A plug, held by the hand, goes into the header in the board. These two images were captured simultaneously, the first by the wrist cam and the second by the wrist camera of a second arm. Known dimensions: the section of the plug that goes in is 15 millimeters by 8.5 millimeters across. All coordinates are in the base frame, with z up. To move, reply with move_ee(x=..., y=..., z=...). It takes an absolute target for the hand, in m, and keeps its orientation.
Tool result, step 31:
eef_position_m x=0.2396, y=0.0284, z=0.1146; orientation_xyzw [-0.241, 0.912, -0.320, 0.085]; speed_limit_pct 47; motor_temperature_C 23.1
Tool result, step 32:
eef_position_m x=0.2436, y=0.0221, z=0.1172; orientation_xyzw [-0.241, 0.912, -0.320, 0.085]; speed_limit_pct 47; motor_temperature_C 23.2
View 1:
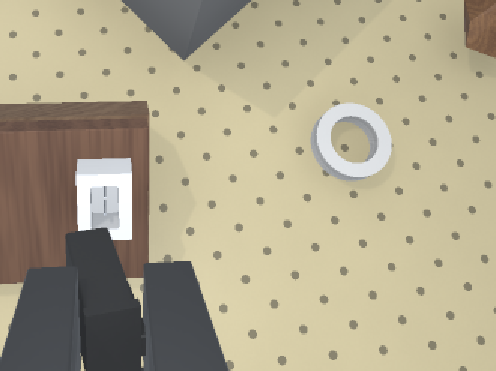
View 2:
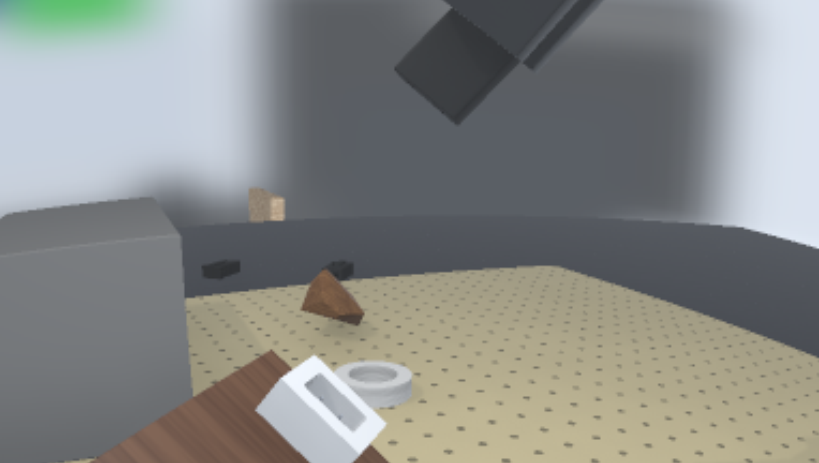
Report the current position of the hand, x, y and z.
x=0.2436, y=0.0221, z=0.1172
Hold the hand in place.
move_ee(x=0.2436, y=0.0221, z=0.1172)
